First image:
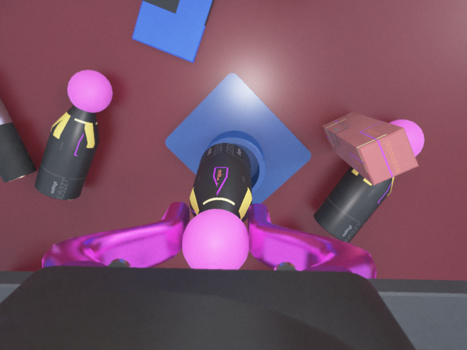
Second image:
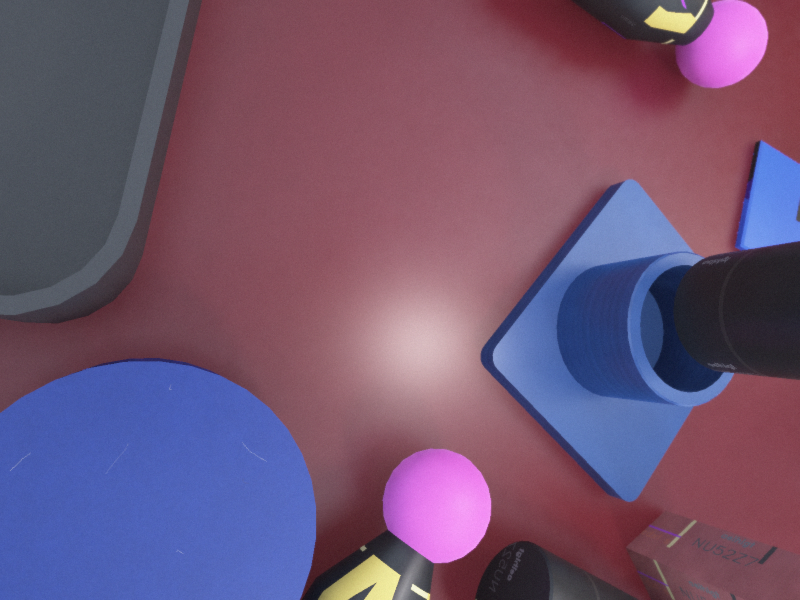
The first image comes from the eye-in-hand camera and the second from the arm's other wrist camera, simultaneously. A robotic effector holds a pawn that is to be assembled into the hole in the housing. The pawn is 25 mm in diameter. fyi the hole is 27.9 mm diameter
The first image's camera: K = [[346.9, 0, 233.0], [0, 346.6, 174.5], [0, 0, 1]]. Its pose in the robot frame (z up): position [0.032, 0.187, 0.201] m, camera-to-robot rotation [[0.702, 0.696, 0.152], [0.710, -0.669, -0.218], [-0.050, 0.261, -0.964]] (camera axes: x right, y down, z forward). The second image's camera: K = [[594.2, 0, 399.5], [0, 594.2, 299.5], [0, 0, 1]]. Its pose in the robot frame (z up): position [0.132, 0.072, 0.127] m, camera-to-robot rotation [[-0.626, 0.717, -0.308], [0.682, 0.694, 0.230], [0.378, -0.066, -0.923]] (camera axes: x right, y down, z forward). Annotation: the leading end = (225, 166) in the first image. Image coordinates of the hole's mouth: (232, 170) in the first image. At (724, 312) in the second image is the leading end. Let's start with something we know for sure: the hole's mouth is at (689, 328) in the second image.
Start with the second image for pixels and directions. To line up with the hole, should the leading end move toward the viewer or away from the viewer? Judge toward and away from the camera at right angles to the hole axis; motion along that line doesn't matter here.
toward

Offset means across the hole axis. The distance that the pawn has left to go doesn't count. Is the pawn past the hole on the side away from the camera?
Yes

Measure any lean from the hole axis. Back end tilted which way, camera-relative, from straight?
Toward the camera.

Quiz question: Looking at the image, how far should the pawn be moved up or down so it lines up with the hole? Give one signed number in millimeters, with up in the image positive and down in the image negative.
-3.0 mm

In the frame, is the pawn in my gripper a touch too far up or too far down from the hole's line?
up
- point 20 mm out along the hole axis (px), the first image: (229, 181)
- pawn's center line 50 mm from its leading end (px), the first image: (218, 223)
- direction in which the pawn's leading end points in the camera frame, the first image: [0.03, -0.44, 0.90]
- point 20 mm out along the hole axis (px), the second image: (777, 325)
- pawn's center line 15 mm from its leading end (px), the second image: (782, 311)
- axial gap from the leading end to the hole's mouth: 0.0060 m
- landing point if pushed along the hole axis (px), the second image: (700, 314)
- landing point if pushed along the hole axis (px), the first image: (226, 163)

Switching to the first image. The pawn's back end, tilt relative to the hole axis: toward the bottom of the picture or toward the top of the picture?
down
